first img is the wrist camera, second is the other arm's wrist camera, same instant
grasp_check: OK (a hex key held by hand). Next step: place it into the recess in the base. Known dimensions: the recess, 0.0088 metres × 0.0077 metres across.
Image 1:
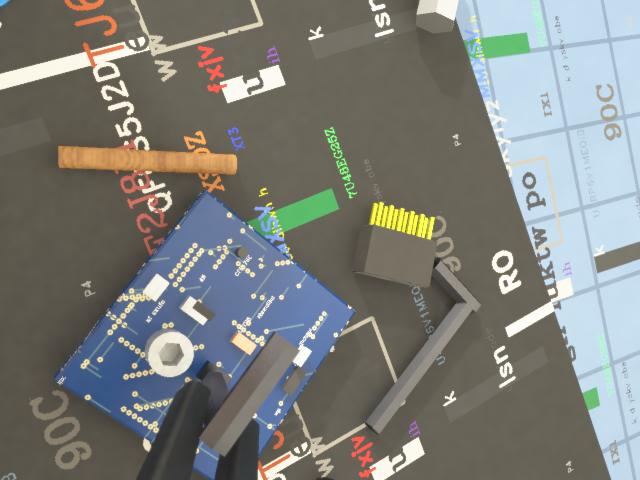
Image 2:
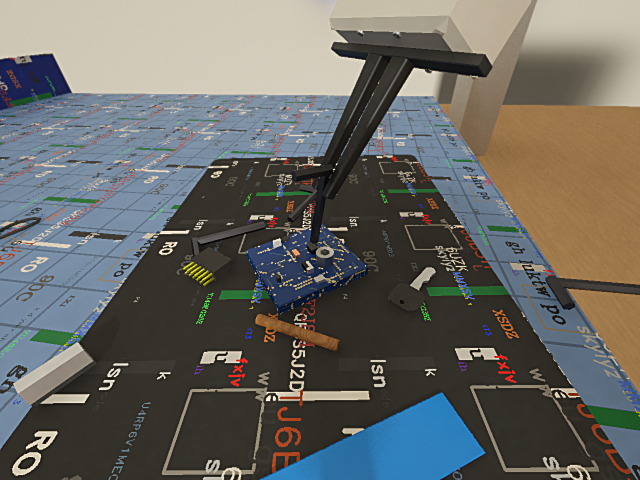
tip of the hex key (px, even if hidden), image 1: (213, 382)
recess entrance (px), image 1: (171, 354)
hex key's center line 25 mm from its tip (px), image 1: (216, 394)
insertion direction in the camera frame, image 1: [-0.39, 0.03, 0.92]
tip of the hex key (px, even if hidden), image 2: (314, 240)
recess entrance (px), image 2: (324, 252)
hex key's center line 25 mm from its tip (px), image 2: (317, 219)
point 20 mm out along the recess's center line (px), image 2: (324, 233)
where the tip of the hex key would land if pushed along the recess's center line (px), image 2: (314, 241)
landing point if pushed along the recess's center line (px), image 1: (213, 381)
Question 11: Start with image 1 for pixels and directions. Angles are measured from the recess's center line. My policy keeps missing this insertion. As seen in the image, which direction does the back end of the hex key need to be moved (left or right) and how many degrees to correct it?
Right, 11 degrees
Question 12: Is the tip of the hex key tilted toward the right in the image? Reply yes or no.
yes
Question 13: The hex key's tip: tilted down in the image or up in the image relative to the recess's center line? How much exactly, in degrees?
3° down
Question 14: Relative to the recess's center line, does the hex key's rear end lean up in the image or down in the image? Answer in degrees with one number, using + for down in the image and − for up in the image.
-3
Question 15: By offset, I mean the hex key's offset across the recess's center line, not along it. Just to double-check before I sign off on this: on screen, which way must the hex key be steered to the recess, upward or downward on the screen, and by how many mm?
Upward, 10.4 mm
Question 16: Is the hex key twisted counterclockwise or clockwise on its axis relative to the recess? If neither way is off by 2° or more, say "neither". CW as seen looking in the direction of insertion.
neither
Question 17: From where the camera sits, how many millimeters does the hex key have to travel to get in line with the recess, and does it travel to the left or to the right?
14.4 mm, to the left
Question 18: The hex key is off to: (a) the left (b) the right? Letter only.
b
